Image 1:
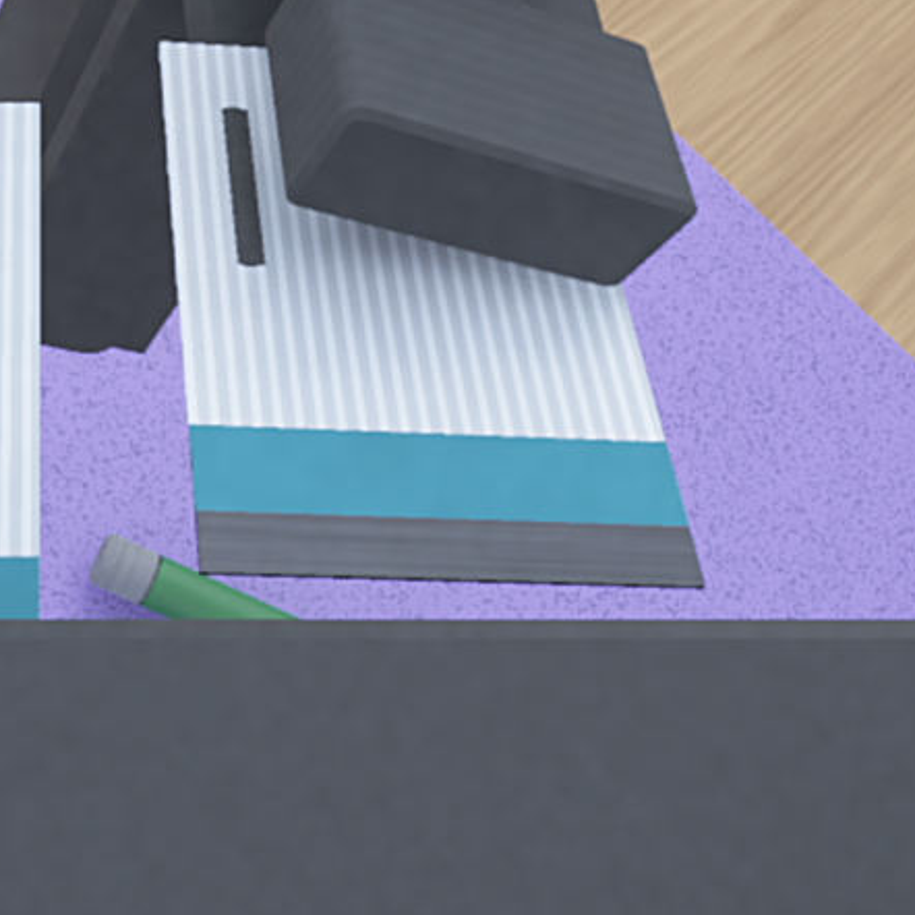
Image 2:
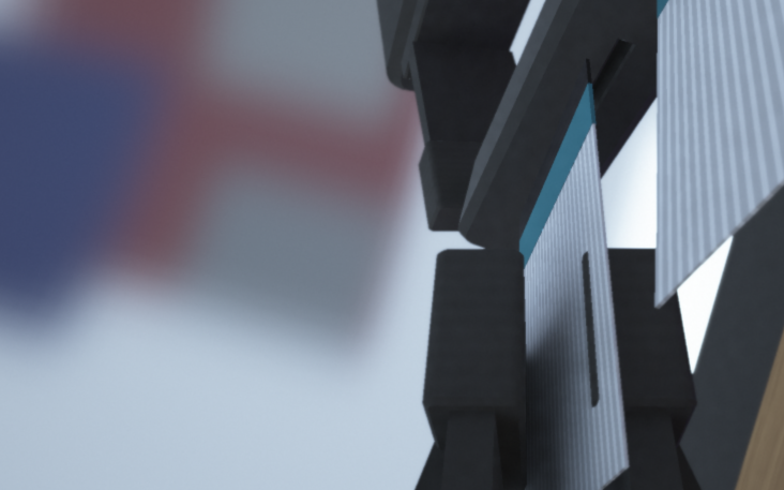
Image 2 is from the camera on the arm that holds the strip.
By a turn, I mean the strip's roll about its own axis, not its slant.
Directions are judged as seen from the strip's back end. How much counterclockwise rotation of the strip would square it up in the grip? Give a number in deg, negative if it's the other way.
15
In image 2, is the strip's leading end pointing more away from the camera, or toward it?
away
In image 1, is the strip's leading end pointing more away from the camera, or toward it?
toward
